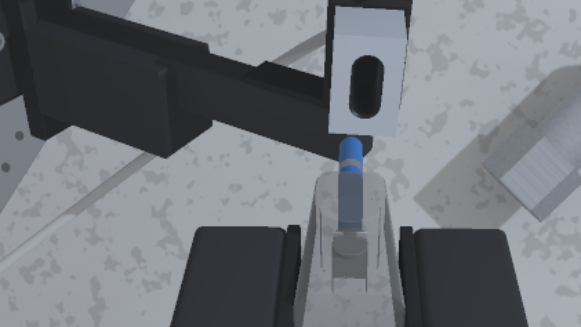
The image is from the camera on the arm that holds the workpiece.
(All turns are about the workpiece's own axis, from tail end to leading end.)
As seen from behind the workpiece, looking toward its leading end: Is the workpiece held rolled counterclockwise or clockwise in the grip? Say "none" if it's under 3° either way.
none

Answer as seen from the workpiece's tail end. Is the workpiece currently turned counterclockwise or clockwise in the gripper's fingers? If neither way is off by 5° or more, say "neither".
neither
